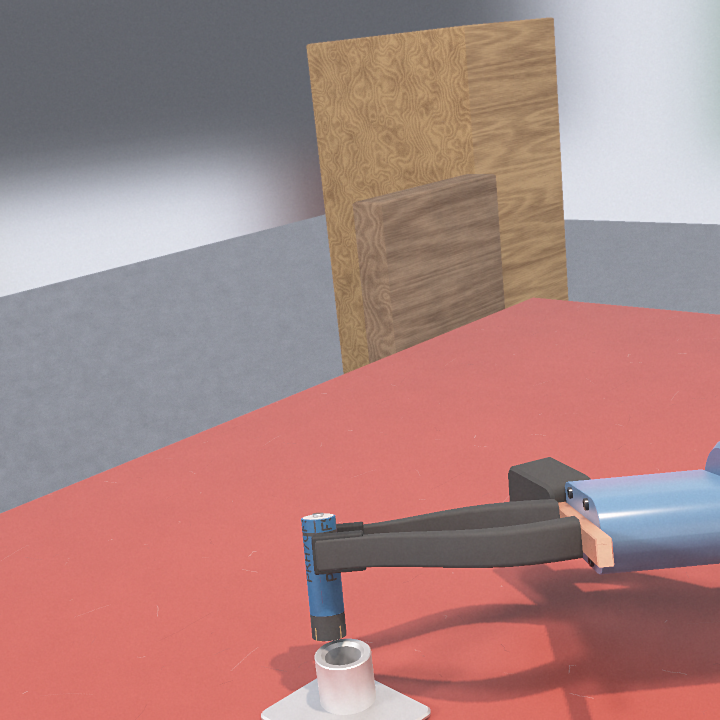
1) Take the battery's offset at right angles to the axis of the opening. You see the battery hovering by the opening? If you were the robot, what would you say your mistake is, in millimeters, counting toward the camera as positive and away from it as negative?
-10.7 mm
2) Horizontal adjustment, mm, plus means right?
4.5 mm
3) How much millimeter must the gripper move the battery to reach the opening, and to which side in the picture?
4.5 mm to the right
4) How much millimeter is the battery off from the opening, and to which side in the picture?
4.5 mm to the left
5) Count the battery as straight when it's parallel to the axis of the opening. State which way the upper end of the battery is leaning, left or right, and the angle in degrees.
Right, 2 degrees
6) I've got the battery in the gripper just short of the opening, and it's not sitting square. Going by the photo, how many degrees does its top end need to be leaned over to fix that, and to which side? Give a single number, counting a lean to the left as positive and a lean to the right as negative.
2°
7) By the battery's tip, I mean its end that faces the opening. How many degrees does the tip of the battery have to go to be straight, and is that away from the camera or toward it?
15°, away from the camera
